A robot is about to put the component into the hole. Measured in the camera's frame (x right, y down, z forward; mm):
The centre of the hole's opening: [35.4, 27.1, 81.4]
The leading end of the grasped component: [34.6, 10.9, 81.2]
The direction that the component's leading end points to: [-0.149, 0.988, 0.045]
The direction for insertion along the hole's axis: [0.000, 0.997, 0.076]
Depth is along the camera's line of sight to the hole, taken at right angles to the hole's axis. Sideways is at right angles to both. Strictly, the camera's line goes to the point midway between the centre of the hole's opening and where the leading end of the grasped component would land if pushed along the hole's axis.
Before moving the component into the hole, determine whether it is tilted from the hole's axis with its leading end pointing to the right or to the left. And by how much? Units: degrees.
Left, 7.1°
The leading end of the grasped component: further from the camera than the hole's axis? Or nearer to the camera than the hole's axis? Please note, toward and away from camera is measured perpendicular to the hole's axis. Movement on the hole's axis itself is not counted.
Further
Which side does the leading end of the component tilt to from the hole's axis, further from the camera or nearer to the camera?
Nearer
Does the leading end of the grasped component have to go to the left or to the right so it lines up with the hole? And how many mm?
Right, 1.2 mm
